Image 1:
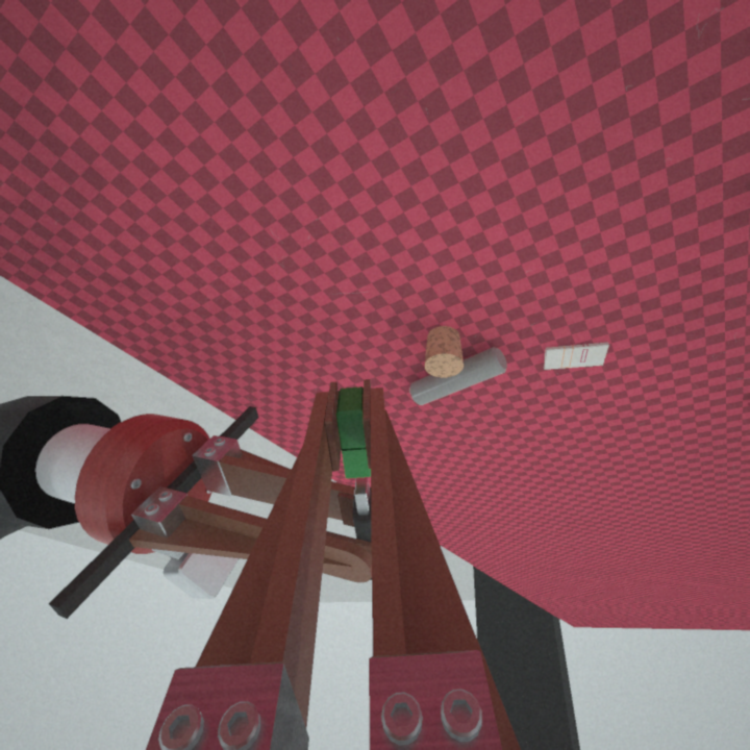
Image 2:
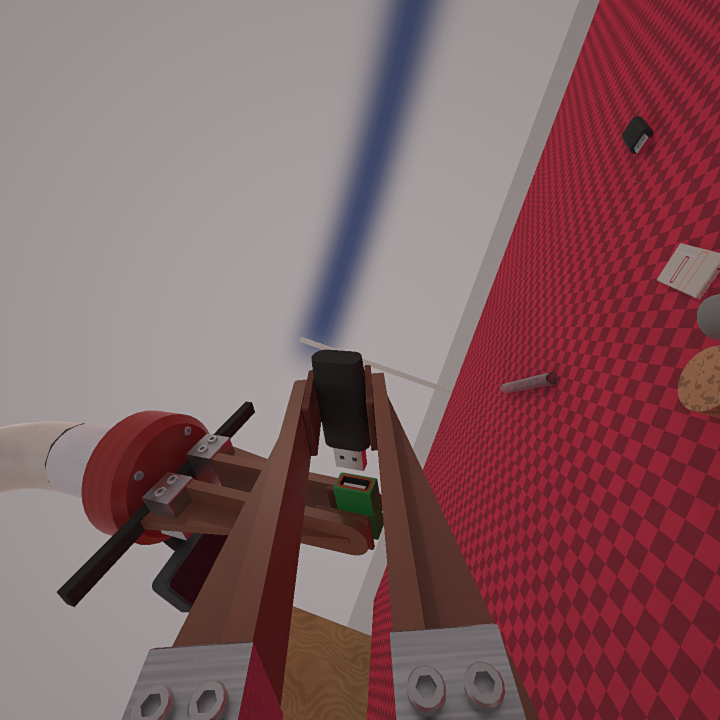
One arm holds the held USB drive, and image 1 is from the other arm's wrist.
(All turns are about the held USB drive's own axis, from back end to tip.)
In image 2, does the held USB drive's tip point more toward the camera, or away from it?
Away
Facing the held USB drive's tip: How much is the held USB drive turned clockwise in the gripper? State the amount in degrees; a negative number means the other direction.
-20
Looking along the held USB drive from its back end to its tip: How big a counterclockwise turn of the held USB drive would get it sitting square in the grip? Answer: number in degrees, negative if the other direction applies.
+20
